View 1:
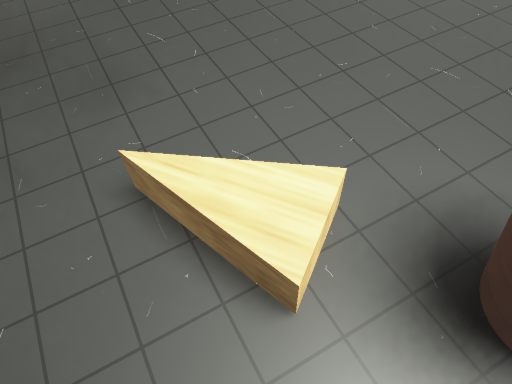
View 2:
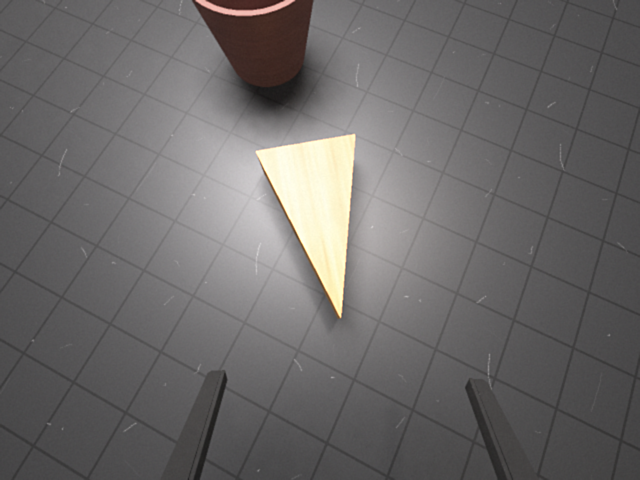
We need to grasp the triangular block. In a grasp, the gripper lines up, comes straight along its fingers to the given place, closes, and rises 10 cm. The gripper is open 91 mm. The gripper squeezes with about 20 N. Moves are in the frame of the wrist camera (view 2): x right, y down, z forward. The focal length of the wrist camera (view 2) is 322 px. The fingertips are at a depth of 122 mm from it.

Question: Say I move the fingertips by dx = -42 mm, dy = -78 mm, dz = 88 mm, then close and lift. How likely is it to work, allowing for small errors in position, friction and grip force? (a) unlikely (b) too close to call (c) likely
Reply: a

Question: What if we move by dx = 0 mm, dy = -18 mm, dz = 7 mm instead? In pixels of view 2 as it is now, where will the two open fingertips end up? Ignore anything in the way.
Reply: [231, 321] and [458, 328]

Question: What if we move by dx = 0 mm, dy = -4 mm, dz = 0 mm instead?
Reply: [226, 363] and [466, 371]

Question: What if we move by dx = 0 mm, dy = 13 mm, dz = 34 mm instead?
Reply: [247, 372] and [434, 378]
